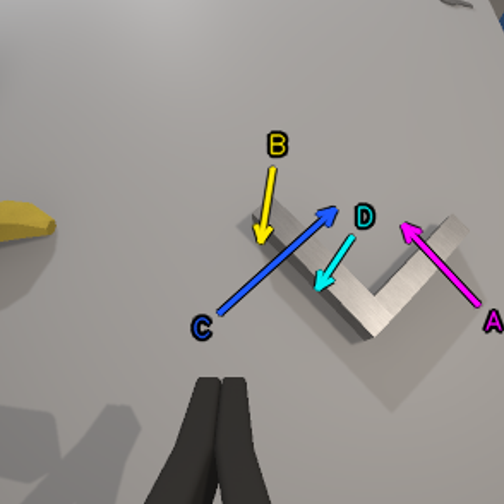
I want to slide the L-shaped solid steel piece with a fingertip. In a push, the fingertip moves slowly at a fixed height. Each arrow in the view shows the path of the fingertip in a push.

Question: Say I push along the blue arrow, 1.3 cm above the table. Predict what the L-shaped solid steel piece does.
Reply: It slides, and turns clockwise by about 35° (seen from above).
